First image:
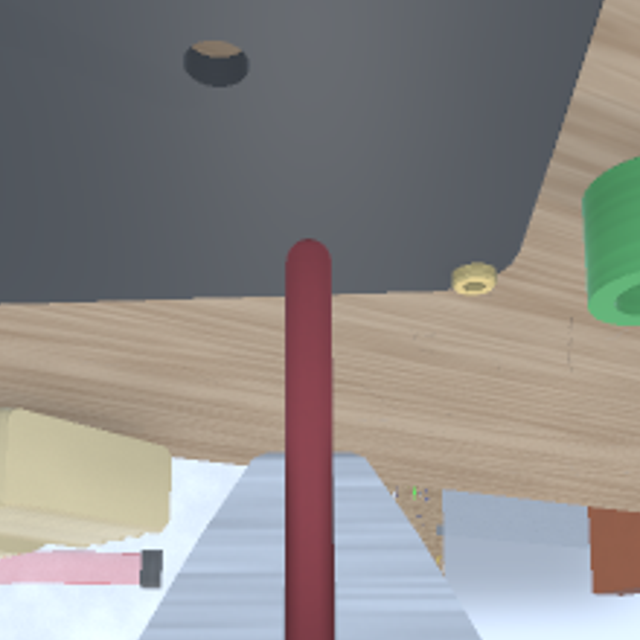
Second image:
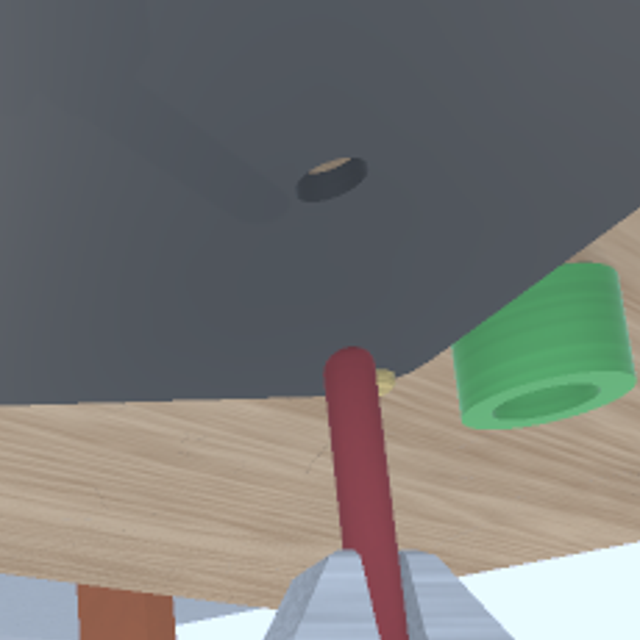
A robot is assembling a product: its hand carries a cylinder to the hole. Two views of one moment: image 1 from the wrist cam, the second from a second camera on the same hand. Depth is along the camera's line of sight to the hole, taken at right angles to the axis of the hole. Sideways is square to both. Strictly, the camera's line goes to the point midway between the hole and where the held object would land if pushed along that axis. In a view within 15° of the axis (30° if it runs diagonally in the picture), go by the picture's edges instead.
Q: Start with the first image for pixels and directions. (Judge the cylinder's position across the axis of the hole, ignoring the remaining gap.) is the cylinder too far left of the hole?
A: no

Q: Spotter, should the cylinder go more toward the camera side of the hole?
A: Yes

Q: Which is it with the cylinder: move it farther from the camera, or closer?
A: Move it closer to the camera, 12.2 mm.
